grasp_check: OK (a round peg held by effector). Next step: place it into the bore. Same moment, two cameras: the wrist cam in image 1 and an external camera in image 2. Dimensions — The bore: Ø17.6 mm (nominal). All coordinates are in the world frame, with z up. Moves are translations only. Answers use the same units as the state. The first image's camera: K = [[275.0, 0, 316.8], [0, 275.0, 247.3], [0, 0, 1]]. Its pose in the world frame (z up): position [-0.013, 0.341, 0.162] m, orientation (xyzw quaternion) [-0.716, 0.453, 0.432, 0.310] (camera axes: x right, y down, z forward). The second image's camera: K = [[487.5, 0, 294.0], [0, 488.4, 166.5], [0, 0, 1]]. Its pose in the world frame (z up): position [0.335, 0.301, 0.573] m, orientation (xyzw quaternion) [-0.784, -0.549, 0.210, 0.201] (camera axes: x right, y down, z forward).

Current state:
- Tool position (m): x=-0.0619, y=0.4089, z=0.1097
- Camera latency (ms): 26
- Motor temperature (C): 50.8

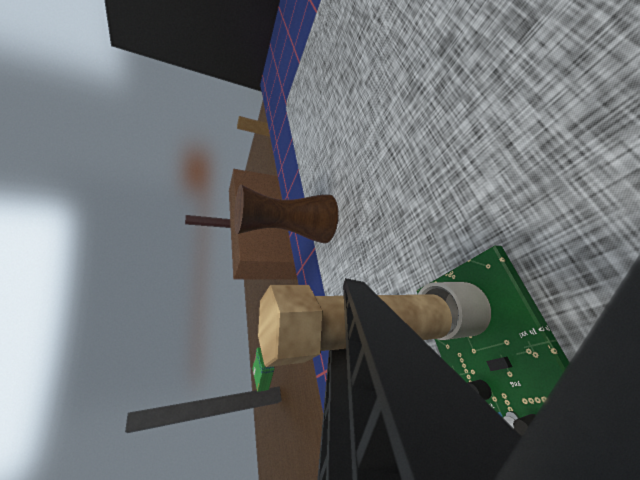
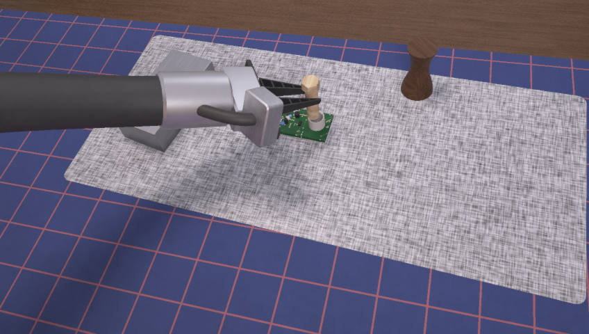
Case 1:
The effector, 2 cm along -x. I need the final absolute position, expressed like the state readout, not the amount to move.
x=-0.0819, y=0.4089, z=0.1097
